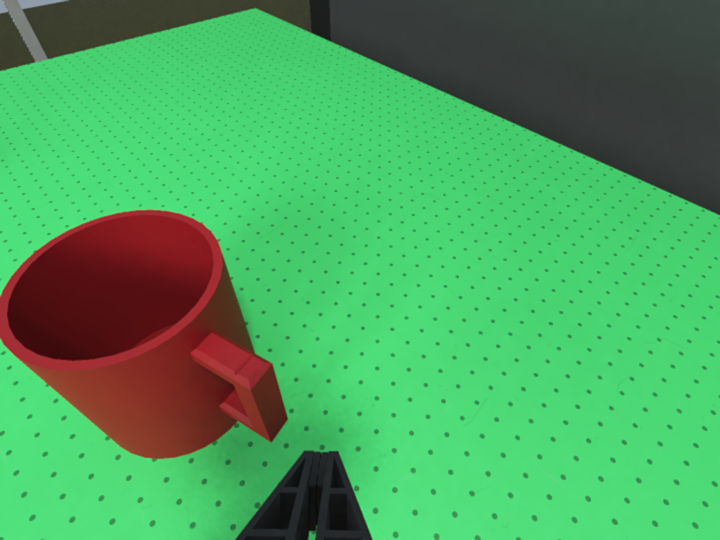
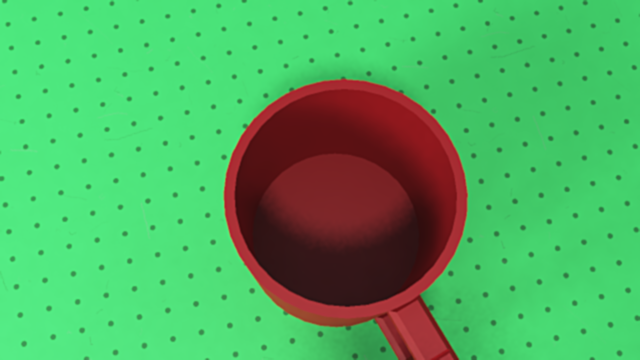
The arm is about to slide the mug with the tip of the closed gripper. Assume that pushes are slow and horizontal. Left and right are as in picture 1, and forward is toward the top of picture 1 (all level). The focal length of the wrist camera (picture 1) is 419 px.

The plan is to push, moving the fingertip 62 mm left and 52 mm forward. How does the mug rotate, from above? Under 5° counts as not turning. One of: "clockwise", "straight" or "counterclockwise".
straight
